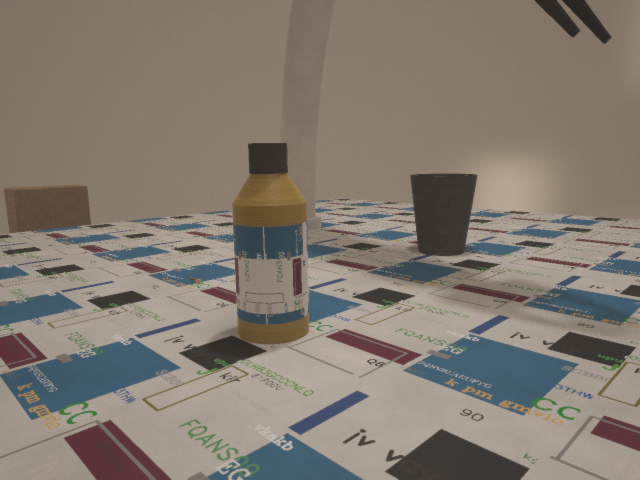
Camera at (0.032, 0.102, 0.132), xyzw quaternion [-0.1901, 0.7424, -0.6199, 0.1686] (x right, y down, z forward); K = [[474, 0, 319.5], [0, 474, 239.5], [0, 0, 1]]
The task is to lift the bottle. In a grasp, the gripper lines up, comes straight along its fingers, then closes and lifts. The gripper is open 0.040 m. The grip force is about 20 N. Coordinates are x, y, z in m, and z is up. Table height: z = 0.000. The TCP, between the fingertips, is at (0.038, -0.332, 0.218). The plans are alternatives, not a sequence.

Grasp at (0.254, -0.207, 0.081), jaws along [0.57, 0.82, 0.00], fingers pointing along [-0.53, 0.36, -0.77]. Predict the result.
A finger catches its edge, and pushes it aside.

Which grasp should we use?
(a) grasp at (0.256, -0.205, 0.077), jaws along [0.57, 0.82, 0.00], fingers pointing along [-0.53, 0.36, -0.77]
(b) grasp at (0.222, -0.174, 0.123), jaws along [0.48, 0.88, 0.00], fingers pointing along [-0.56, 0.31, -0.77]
(b)

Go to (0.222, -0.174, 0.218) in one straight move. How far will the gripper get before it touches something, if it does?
All the way

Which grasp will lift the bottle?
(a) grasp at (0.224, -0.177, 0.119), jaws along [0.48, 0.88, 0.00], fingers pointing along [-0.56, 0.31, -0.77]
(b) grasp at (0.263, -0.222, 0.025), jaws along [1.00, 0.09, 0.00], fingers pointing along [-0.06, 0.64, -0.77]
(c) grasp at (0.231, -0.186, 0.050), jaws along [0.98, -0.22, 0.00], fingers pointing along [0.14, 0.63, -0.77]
(a)

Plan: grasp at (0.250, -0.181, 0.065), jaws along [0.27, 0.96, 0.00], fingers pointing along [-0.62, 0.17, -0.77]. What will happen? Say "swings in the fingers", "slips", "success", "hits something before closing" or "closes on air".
hits something before closing

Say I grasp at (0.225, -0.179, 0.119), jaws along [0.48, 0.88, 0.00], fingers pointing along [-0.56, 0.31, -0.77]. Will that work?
Yes.

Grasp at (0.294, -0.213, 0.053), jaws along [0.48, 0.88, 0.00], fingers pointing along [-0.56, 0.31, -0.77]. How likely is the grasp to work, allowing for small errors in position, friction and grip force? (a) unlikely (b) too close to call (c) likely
a

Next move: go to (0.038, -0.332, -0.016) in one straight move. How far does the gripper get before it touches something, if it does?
About 0.216 m

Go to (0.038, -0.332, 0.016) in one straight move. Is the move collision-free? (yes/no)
yes

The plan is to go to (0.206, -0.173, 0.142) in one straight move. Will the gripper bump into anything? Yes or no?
No
